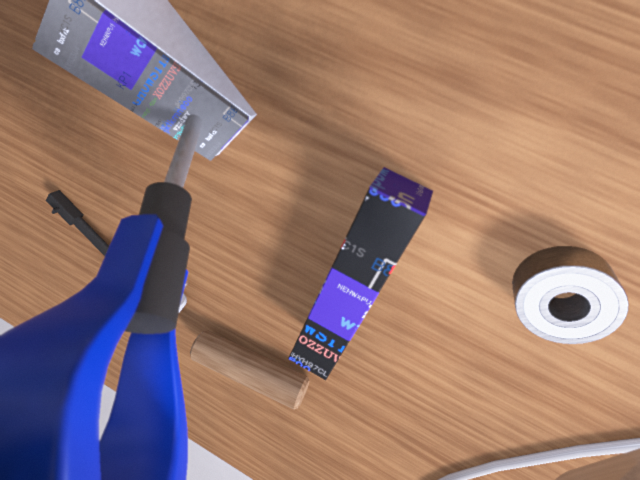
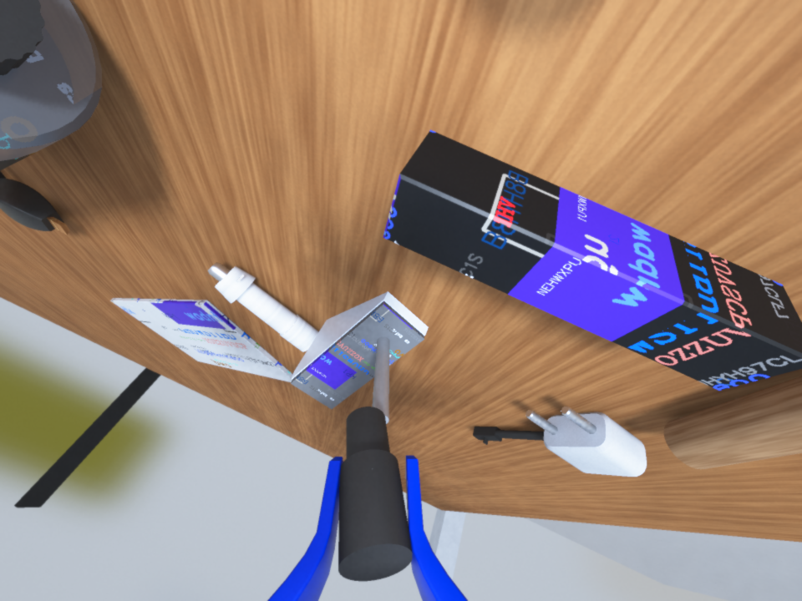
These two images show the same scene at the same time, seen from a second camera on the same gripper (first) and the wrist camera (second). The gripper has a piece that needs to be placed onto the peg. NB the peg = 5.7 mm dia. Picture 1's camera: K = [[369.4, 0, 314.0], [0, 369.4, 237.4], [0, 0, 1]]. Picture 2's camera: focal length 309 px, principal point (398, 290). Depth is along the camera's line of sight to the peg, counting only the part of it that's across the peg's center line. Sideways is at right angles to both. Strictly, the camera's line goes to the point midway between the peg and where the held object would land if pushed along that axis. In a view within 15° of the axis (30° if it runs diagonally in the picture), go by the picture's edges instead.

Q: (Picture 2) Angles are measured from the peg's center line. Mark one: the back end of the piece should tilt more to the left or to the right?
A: left
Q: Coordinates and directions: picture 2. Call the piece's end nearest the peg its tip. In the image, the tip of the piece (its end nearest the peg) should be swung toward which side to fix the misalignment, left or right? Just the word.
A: right
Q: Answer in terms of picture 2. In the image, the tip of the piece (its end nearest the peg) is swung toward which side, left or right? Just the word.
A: left
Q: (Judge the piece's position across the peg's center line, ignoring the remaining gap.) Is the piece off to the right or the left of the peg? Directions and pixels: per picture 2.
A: It's off to the left.
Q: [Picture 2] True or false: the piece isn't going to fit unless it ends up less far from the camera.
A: False
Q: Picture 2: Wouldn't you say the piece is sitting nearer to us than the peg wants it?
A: Yes
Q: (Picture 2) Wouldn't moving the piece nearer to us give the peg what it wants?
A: No
